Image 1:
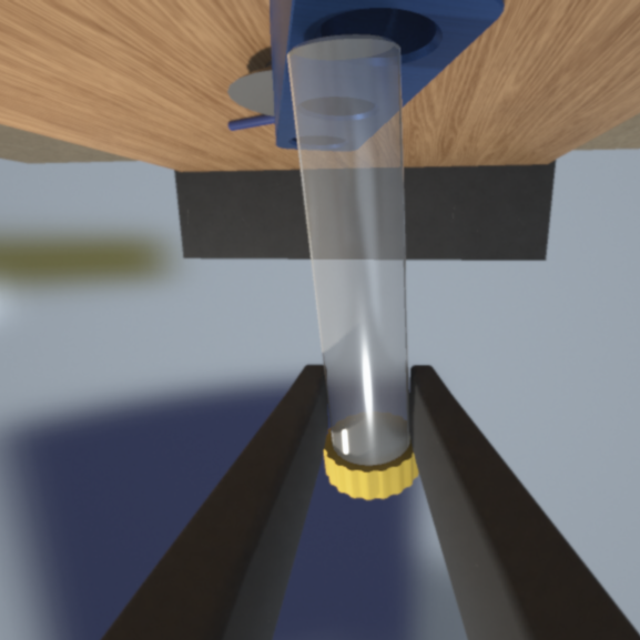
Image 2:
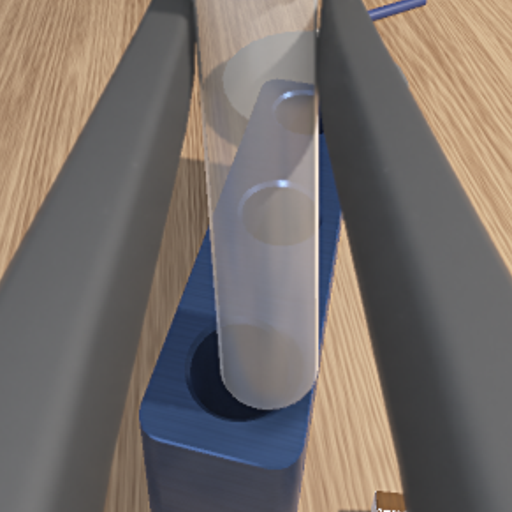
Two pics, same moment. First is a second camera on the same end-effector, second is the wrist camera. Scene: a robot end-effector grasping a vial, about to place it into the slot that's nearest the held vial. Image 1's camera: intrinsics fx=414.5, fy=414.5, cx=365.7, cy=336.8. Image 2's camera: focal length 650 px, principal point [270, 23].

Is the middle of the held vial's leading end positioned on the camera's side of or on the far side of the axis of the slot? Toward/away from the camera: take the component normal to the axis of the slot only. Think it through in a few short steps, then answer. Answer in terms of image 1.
Image 1: tip at [343, 48], slot at [378, 41]
Image 2: tip at [269, 367], slot at [239, 365]
Let g be the gap along the axis, d the offset away from image 1's camera, and s the offset to the right in image 1
s ≈ -8.2 mm
In image 1 it looks 1.3 mm out along the axis: 0.93 g + 0.37 d + 0.01 s = 1.3
In image 2 it looks -0.4 mm out along the axis: 0.52 g + 0.85 d + 0.01 s = -0.4
Solving: g = 2.2 mm, d = -1.7 mm
=> camera's side
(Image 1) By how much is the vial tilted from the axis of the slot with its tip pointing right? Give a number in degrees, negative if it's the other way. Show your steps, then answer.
Tip at [343, 48]
50 mm back along its center line: [358, 259]
If it were straight, that would be at [346, 264]
The difference has a component of 11.6 px right
At about 3.66 px/mm, that's 11.6 / 3.66 = 3.2 mm
Its tail end leans asin(3.2 / 50) = 4° that way, so its tip points left
=> -4
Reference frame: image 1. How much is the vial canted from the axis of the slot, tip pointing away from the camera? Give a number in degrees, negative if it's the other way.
-10
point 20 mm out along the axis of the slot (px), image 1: [377, 132]
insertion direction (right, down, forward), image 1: [0.00, -0.97, -0.24]
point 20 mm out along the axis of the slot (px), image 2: [240, 320]
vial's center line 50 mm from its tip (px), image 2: [263, 215]
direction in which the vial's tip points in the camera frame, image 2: [0.03, 0.93, 0.36]
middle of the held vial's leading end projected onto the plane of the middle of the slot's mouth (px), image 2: [269, 372]
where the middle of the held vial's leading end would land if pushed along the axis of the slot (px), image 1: [343, 37]
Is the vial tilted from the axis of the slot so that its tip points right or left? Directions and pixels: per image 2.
right
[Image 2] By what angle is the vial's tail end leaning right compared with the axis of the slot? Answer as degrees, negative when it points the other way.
-4
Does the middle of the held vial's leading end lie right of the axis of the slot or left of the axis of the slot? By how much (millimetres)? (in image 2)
right, 8.2 mm
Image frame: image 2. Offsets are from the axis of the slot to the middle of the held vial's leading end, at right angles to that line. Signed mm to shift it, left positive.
8.2 mm
